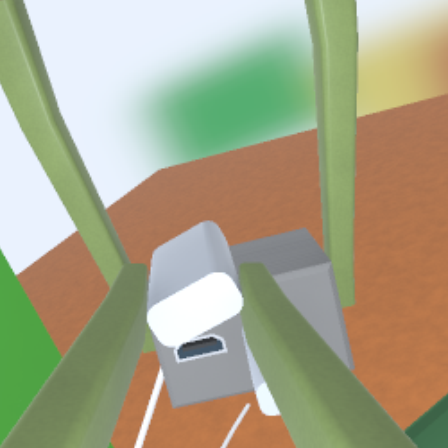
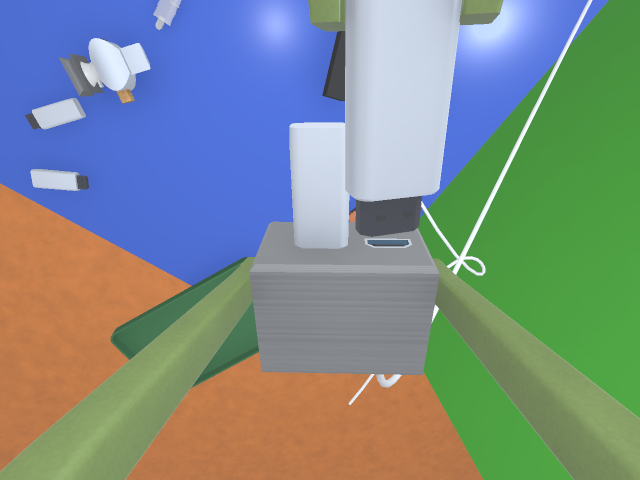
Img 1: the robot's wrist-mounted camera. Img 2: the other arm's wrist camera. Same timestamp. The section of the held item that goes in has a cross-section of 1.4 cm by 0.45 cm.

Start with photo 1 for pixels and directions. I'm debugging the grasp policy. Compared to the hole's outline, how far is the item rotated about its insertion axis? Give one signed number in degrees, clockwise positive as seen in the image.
-16°

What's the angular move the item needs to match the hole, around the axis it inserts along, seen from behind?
16 degrees clockwise

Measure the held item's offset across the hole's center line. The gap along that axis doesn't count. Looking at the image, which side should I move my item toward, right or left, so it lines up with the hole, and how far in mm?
Right, 2.2 mm

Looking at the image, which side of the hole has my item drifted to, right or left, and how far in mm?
Left, 2.2 mm

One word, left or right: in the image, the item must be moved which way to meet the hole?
right

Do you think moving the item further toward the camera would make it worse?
Yes

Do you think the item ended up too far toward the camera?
Yes

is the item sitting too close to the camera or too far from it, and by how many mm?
too close to the camera, 41.8 mm
